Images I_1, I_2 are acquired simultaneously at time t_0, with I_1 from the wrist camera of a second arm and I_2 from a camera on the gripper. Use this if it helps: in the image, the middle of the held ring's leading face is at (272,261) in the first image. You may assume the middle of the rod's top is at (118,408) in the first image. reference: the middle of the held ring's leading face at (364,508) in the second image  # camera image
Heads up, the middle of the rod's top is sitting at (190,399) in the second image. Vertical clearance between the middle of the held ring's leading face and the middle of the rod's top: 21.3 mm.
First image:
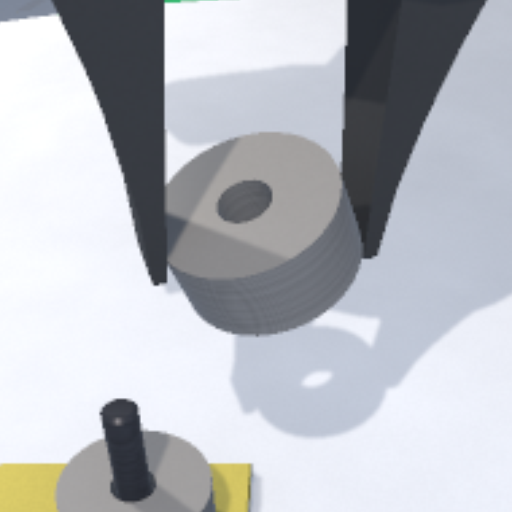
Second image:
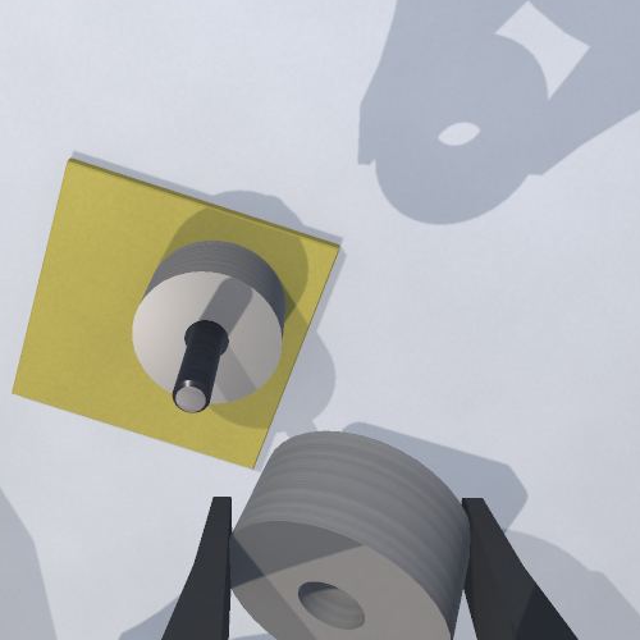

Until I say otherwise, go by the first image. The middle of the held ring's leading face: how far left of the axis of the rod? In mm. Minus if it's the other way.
-25.1

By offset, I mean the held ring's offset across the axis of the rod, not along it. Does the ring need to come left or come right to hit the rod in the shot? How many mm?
Left, 25.1 mm

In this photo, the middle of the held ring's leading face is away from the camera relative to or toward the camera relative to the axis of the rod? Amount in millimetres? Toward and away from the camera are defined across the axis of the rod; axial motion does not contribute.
4.4 mm away

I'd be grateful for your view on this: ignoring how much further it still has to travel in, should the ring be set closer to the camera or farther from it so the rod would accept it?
closer

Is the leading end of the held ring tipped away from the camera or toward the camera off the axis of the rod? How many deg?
14.2° away

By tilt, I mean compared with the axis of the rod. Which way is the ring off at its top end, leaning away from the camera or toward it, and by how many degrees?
Toward the camera, 14.2°

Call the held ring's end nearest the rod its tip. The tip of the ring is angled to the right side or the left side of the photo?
It is angled to the right side.

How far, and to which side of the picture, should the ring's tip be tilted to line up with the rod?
16.4° to the left
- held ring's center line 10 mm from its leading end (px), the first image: (251,217)
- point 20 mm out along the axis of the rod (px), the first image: (99,304)
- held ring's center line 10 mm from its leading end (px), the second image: (339,579)
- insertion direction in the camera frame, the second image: [0.08, -0.33, 0.94]
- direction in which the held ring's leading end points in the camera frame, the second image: [0.39, -0.48, 0.79]
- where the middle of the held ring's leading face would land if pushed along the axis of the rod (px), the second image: (356,405)
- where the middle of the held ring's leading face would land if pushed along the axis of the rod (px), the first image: (276,373)

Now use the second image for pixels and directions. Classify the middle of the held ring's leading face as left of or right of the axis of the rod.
right

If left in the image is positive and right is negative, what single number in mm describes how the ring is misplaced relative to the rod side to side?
-25.4 mm

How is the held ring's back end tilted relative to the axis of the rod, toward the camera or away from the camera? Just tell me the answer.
away
